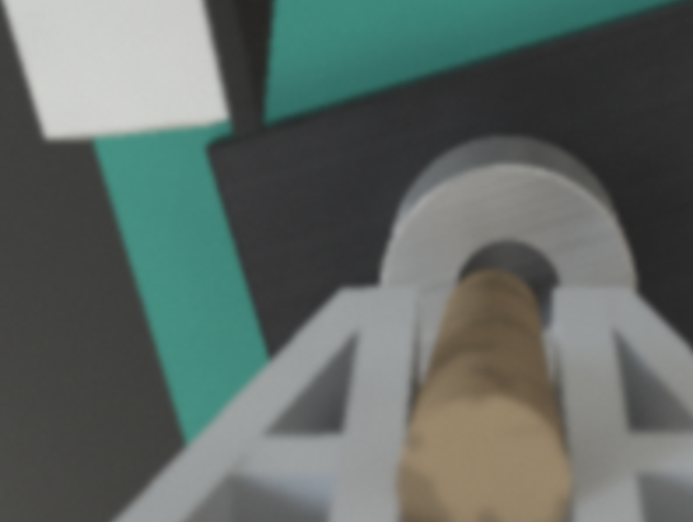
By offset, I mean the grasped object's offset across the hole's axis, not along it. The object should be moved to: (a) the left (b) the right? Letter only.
b

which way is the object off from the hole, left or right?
left

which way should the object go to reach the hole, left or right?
right

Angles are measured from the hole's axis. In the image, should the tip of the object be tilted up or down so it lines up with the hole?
up

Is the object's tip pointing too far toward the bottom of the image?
Yes
